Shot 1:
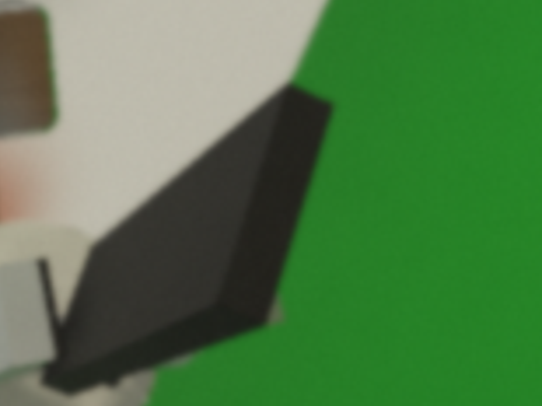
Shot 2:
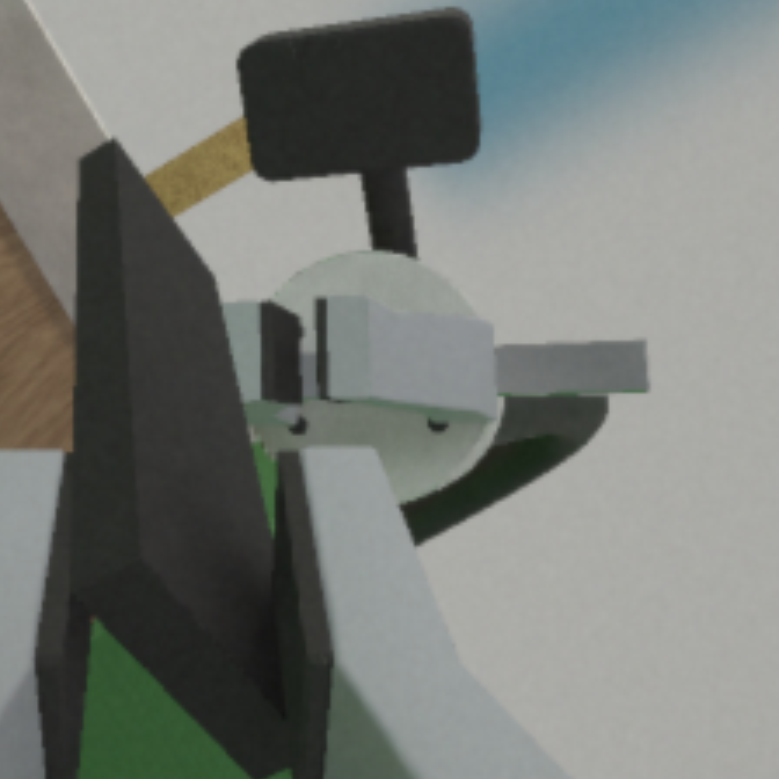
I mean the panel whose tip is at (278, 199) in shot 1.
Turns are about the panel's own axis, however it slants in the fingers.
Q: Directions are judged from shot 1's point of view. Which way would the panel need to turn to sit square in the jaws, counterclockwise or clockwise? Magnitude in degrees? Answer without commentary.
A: counterclockwise, 32°
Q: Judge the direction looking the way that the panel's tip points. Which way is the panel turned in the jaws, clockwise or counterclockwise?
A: counterclockwise
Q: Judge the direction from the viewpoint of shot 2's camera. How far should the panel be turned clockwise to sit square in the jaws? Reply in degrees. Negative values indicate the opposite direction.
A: 32
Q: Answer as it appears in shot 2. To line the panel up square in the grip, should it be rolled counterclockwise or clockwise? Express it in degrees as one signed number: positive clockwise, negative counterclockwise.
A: 32
